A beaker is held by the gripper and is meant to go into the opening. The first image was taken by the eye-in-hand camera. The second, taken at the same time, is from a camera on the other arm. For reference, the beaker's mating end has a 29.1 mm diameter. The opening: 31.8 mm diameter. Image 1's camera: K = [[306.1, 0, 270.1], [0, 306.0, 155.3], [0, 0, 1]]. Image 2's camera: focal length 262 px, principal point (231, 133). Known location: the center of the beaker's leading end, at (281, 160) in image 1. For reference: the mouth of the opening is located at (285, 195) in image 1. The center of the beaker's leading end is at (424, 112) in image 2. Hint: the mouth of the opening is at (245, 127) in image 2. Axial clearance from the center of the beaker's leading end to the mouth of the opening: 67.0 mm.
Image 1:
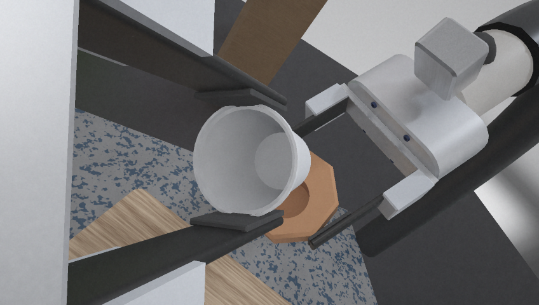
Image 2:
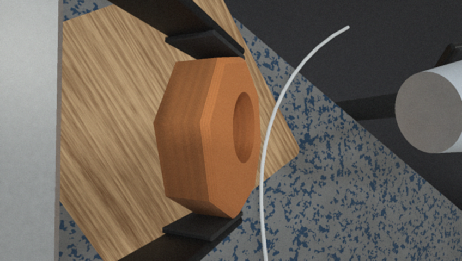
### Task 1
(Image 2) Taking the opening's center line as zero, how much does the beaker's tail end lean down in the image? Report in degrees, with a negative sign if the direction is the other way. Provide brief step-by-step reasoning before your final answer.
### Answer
Leading end at (424, 112)
10 mm back along its center line: (450, 108)
If it were straight, that would be at (459, 112)
The difference has a component of 4.3 px up in the image
At about 2.85 px/mm, that's 4.3 / 2.85 = 1.5 mm
Its tail end leans asin(1.5 / 10) = 9° that way, so its leading end points down in the image
Answer: -9

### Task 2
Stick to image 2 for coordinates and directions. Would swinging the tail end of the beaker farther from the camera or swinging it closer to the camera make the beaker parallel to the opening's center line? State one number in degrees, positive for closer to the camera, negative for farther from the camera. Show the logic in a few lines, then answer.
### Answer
If it were straight, the beaker would be seen about 106° from end-on
It's seen about 131° from end-on
Its tail end leans 131 - 106 = 25° farther from the camera, so its leading end points closer to the camera
Answer: 25
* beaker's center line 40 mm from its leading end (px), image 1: (242, 159)
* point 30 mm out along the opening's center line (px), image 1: (282, 179)
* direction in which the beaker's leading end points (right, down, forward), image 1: [0.38, 0.03, 0.93]
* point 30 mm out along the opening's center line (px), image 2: (315, 127)
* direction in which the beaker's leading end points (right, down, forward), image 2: [-0.98, 0.16, -0.09]
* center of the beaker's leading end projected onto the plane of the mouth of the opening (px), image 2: (245, 115)
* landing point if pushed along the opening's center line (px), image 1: (290, 201)
